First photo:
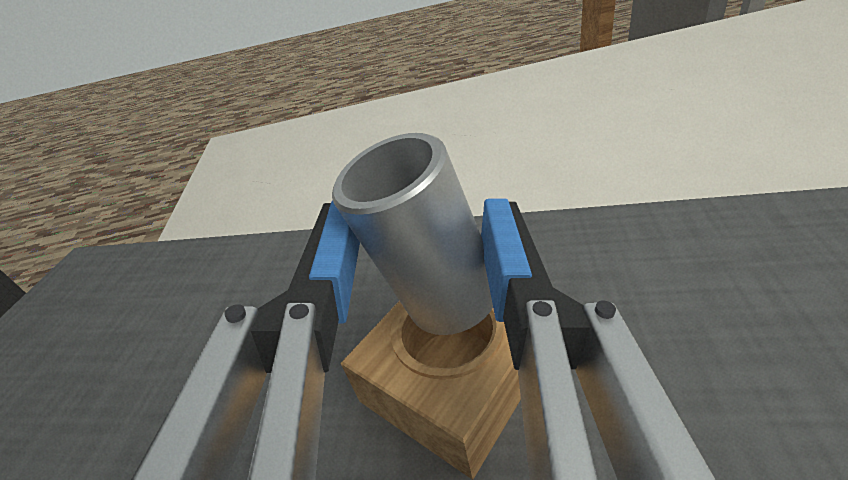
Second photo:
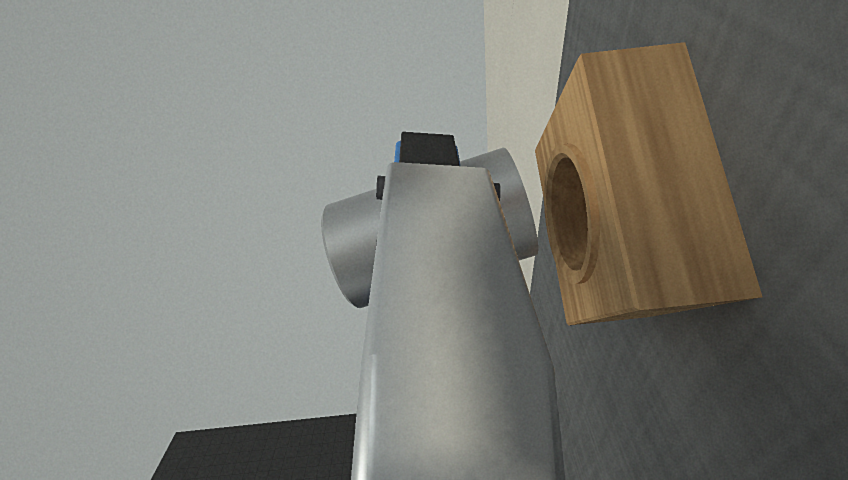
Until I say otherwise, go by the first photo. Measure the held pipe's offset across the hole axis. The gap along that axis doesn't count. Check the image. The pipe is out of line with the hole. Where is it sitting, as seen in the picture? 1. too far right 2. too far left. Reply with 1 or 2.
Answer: 1
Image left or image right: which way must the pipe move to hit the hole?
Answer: Image left
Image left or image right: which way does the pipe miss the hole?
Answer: Image right
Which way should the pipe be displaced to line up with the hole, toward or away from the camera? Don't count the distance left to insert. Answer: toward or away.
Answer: toward
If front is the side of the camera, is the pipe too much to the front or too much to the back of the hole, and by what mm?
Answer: Too much to the back, 3 mm.
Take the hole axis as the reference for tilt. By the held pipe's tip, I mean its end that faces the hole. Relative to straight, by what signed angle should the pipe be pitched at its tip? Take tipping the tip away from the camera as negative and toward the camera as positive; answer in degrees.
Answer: +2°
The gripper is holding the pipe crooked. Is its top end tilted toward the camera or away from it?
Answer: toward
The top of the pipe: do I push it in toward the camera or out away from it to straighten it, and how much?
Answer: Out away from the camera, 2 degrees
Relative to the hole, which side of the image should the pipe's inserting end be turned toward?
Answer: Left
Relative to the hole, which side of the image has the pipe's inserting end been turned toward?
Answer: Right
